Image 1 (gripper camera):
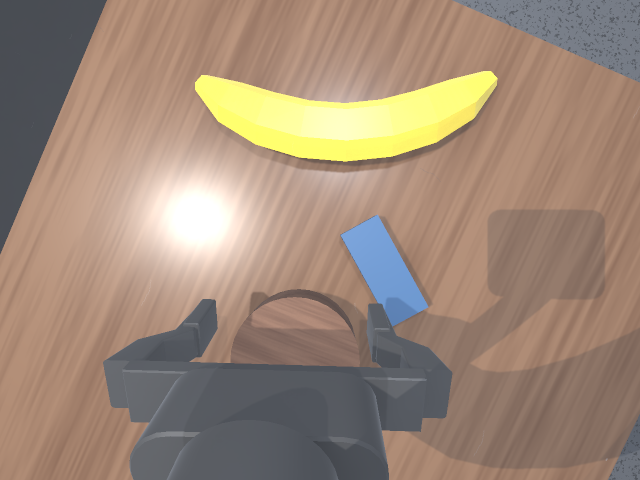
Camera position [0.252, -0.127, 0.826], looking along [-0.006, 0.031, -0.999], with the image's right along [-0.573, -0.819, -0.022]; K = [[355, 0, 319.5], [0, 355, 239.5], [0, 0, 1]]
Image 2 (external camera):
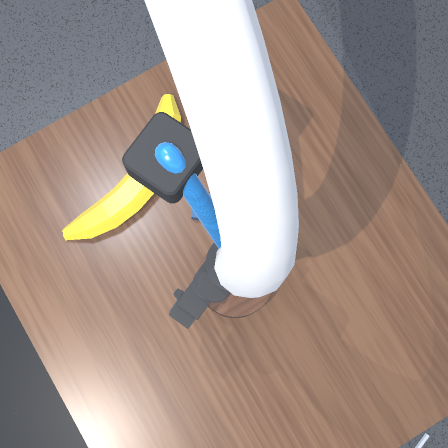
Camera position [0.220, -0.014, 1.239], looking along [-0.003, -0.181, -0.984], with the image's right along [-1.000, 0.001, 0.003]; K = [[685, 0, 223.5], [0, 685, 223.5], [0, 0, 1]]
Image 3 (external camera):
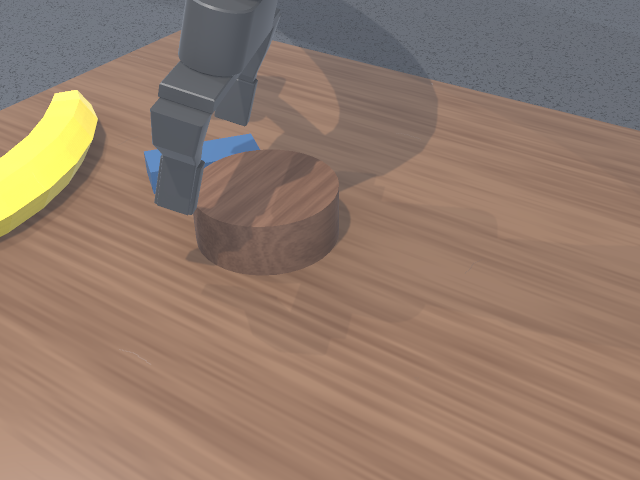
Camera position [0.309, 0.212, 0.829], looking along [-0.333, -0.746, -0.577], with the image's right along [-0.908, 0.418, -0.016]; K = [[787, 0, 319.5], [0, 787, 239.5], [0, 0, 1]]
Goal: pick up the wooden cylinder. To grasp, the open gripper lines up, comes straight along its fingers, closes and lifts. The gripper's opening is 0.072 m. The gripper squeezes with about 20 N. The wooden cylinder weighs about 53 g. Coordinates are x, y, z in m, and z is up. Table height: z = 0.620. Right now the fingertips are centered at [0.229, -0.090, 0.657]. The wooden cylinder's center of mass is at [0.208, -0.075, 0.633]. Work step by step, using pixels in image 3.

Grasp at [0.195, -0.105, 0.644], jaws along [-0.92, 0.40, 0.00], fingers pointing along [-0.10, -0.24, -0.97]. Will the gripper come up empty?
Open fingertips: [193, 155] and [342, 151]
Their height above the table: 0.024 m
Way in: clear.
The fingers overlap it by 0.003 m from their tips.
They meet a corner or a slope.
That's too steep for friction to hold.
Answer: Yes.
